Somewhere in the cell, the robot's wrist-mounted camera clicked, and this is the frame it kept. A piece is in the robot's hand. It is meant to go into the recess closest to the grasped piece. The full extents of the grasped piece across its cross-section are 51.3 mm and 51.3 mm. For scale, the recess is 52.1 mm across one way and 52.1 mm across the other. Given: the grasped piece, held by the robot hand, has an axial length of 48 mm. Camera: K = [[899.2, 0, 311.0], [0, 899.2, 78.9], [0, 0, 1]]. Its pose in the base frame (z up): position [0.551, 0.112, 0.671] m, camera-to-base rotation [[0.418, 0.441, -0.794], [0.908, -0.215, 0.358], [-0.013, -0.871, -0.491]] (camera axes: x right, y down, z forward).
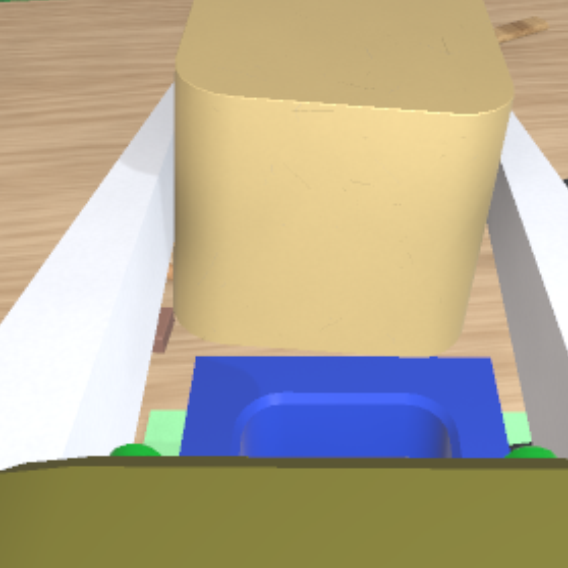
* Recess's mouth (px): (346, 487)
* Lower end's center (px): (319, 250)
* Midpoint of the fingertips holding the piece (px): (331, 103)
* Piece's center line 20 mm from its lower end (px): (328, 165)
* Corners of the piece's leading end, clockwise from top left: (202, 164), (438, 182), (470, 362), (164, 340)
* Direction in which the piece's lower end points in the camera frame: [-0.08, 0.87, 0.49]
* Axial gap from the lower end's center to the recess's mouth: 73 mm
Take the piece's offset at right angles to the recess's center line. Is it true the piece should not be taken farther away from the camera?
No
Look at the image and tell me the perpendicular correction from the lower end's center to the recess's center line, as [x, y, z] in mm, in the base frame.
[0.4, 6.0, 0.0]
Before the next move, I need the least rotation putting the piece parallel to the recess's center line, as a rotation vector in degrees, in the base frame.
[5, -2, 0]
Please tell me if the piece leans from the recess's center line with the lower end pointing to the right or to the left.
Left
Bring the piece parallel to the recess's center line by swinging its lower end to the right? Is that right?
Yes
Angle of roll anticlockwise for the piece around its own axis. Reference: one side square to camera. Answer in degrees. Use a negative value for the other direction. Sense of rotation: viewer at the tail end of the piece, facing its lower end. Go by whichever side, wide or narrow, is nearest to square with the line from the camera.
+3
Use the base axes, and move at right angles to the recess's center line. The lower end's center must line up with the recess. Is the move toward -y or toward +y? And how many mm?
6 mm +y
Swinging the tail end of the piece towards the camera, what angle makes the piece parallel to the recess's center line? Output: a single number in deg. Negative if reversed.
0
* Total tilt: 5°
